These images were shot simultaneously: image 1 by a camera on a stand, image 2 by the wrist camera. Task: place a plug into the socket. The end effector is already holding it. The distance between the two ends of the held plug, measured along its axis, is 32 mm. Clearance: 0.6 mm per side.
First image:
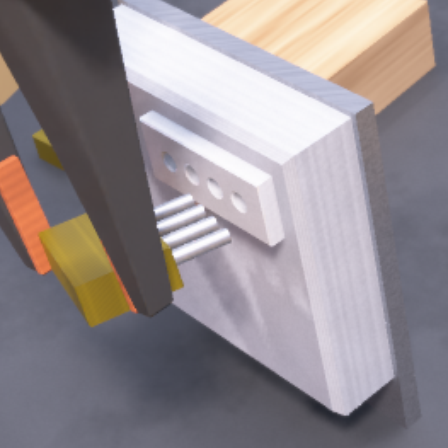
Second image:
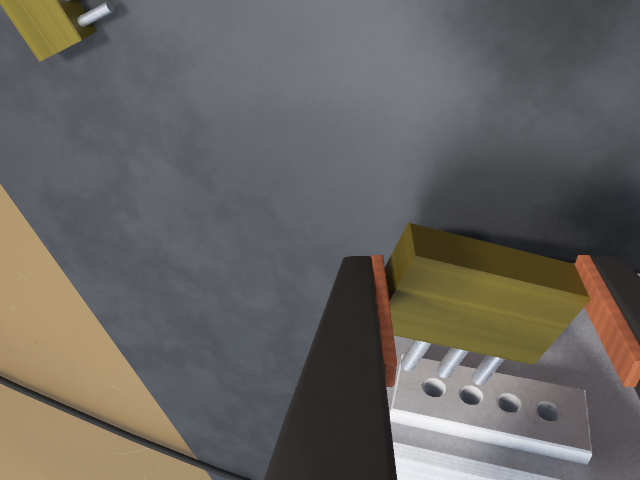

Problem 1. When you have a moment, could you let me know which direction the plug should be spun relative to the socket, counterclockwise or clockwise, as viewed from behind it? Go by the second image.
Clockwise
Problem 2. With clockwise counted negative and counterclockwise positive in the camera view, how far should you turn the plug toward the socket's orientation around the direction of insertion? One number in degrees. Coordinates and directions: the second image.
-15°
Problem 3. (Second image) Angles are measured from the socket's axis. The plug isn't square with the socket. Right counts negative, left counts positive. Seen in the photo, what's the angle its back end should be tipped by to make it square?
17°
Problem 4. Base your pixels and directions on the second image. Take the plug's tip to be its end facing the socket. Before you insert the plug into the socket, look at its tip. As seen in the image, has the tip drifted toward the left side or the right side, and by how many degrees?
The left side, 17 degrees
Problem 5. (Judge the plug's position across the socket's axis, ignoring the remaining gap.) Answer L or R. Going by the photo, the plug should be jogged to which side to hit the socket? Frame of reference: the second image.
R
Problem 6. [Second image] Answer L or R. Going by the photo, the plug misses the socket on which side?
L
